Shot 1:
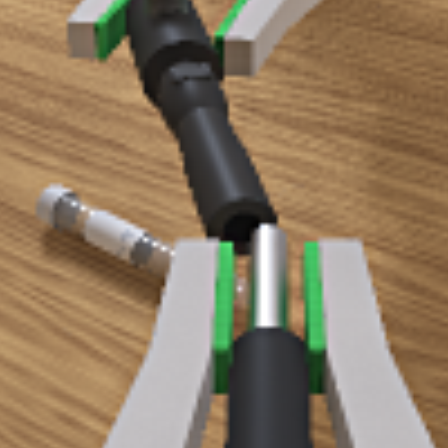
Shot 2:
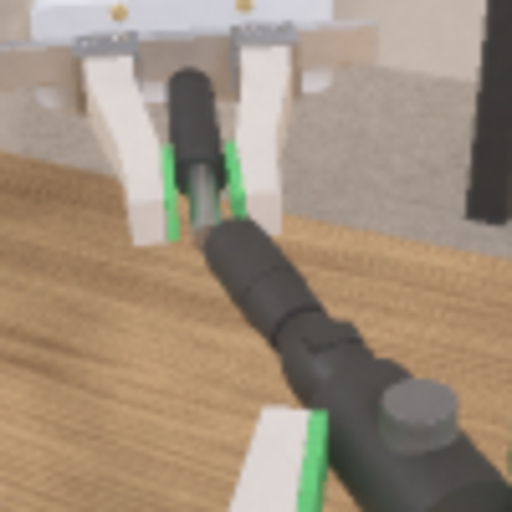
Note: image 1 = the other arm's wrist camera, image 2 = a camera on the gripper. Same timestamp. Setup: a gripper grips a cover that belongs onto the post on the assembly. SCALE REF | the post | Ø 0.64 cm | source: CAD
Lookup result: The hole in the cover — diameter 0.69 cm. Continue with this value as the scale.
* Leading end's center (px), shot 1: (242, 229)
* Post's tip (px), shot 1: (268, 240)
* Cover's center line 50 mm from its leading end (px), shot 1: (189, 94)
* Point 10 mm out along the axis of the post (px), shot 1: (268, 207)
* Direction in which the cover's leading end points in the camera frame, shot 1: [0.25, 0.35, -0.90]
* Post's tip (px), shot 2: (209, 239)
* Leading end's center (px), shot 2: (234, 246)
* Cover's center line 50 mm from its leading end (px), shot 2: (341, 383)
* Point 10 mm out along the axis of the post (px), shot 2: (213, 265)
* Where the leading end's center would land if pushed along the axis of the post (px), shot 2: (233, 238)
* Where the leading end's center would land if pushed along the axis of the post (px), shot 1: (242, 240)
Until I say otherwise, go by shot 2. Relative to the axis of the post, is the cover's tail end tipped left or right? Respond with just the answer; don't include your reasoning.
Right
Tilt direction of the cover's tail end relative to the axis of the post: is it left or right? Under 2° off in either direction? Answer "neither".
Right
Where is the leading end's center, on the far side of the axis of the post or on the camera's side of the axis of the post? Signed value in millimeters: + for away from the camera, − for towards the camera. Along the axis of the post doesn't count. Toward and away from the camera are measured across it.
0.4
